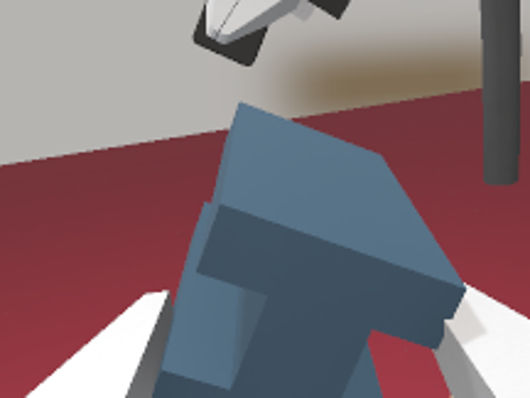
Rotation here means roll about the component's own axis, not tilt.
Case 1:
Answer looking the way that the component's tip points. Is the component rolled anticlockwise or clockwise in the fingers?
clockwise

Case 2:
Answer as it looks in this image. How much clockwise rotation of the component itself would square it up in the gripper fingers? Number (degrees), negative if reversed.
-26

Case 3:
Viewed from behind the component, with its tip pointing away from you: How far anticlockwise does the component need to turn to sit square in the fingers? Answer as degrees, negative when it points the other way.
+26

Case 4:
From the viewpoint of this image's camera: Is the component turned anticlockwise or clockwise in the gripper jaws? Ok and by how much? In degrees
26° clockwise
